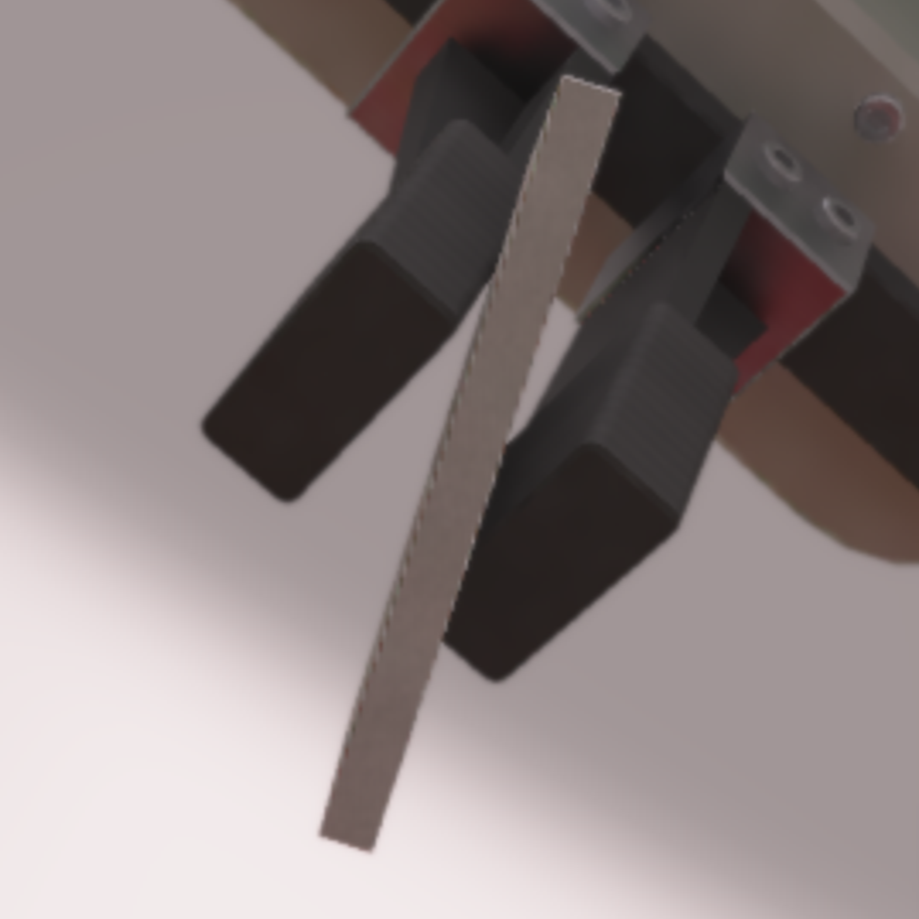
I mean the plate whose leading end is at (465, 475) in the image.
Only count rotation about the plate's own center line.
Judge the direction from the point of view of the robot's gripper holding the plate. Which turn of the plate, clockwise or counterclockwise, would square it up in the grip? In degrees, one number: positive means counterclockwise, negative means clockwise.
23

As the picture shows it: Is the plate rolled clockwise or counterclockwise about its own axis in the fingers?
counterclockwise

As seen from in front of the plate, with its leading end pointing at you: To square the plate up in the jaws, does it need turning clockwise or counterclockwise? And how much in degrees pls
clockwise, 23 degrees

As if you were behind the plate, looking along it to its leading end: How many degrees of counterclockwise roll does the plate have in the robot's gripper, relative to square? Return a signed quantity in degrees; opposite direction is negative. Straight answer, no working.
-23
